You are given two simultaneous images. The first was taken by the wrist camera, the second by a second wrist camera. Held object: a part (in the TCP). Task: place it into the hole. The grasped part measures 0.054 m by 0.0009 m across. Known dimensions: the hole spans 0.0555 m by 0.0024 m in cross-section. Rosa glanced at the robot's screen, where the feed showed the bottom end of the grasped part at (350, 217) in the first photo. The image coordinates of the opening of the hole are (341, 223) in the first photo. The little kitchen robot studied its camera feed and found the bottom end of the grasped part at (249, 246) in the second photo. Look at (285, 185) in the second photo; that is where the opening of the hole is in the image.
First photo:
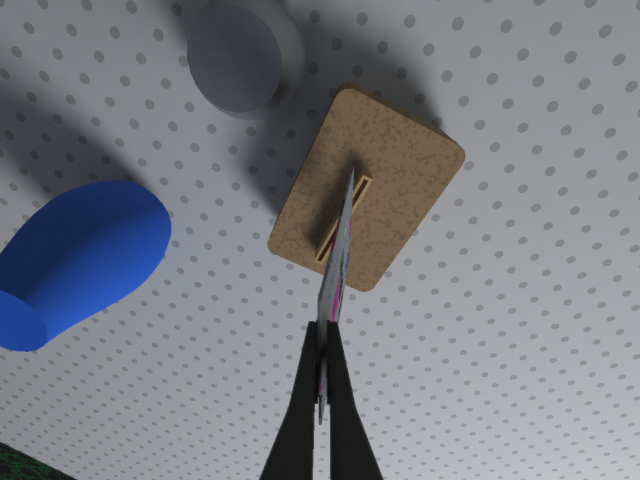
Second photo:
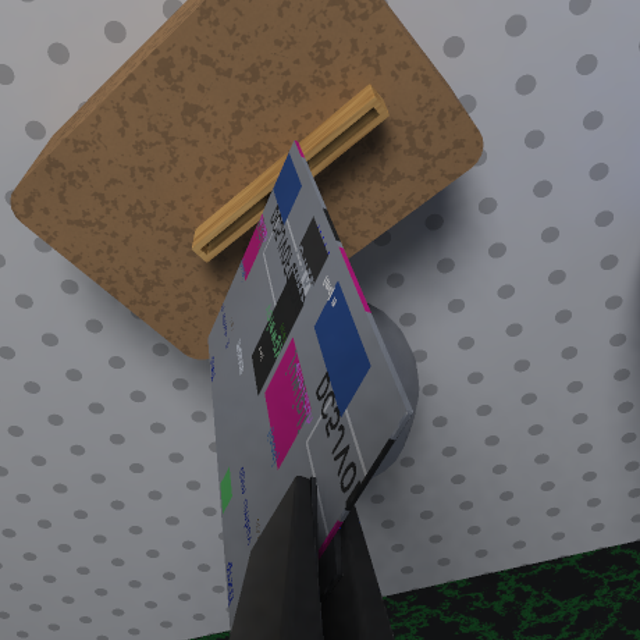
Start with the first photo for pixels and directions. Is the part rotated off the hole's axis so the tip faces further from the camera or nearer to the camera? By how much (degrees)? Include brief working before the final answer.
If it were straight, the part would be seen about 26° from end-on
It's seen about 30° from end-on
Its rear end leans 30 - 26 = 4° further from the camera, so its tip points nearer to the camera
=> nearer, 4°
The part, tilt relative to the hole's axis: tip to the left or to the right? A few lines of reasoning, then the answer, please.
Tip at (350, 217)
50 mm back along its center line: (336, 286)
If it were straight, that would be at (352, 280)
The difference has a component of 15.1 px to the left
At about 2.78 px/mm, that's 15.1 / 2.78 = 5.4 mm
Its rear end leans asin(5.4 / 50) = 6° that way, so its tip points to the right
=> right
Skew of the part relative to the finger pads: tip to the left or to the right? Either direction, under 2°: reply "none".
right
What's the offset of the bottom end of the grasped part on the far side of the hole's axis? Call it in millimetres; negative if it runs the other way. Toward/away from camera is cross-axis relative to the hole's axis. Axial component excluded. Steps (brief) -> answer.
The first photo: tip at (350, 217), hole at (341, 223)
The second photo: tip at (249, 246), hole at (285, 185)
Let g be the gap along the axis, d the offset away from the first photo's camera, and s the offset to the right in the first photo
s ≈ 4.8 mm
In the first photo it looks -2.8 mm out along the axis: 0.46 g + 0.89 d - 0.03 s = -2.8
In the second photo it looks 13.6 mm out along the axis: 0.42 g - 0.84 d - 0.35 s = 13.6
Solving: g = 15.0 mm, d = -10.7 mm
=> -10.7
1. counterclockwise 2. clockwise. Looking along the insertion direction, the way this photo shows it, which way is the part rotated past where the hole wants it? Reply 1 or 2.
1
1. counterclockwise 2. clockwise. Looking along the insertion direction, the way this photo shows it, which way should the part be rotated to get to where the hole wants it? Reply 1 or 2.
2
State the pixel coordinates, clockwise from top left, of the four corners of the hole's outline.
(364, 178), (368, 181), (320, 261), (317, 260)
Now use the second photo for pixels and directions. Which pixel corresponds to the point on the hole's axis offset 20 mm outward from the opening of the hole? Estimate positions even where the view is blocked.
(286, 224)
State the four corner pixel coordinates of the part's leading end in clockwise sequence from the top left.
(291, 145), (295, 147), (213, 334), (209, 333)
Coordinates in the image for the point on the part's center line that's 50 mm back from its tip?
(277, 386)
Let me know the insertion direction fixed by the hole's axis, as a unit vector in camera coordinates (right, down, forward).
[-0.02, -0.55, 0.83]
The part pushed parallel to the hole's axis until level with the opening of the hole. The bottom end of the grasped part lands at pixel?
(251, 216)
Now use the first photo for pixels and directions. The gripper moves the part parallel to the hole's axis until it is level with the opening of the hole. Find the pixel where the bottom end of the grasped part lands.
(350, 205)
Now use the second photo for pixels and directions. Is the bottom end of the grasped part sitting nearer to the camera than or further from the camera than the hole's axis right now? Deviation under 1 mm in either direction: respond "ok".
further
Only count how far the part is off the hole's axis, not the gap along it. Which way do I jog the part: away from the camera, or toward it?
toward
